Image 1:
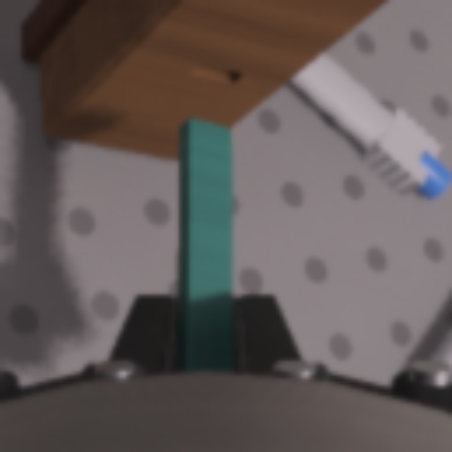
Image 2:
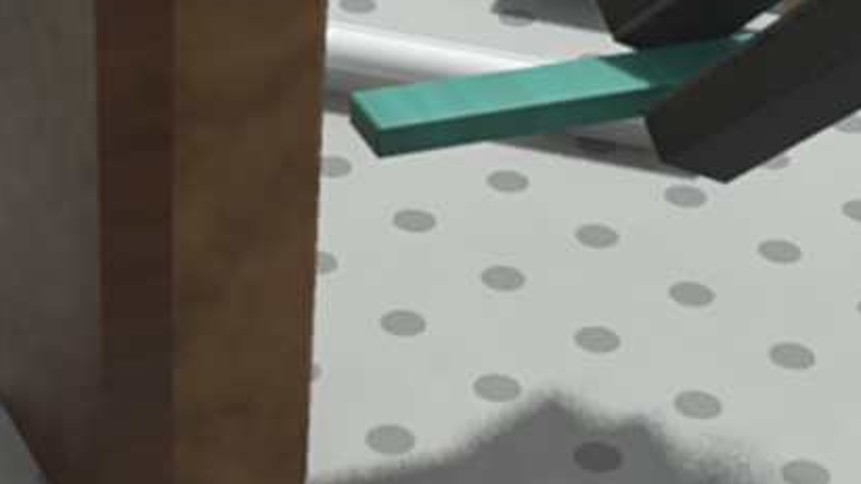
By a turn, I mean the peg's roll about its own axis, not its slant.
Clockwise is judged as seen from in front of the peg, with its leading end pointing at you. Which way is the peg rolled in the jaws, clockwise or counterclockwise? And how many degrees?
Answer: 31° counterclockwise
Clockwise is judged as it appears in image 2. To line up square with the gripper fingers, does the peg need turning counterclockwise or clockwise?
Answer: clockwise
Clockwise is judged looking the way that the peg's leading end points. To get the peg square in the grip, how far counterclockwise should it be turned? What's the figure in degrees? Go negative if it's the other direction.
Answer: 31
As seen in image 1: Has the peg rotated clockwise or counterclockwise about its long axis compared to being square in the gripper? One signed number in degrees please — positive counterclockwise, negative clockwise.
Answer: -31
